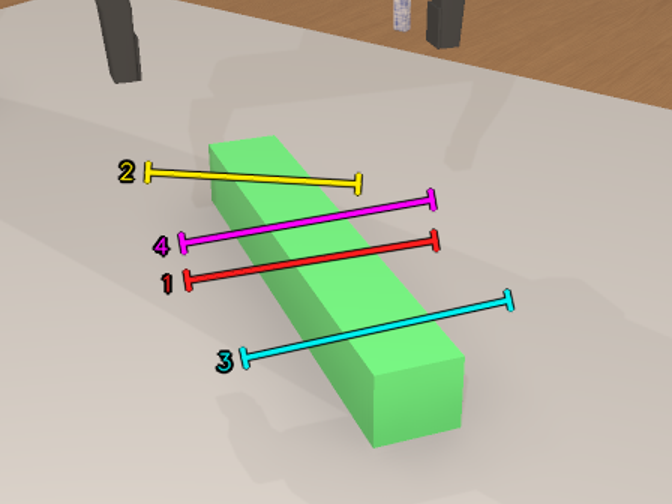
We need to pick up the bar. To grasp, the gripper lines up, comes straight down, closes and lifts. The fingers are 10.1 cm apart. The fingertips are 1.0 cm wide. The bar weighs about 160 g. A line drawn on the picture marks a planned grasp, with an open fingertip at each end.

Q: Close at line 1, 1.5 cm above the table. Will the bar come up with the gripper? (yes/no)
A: yes
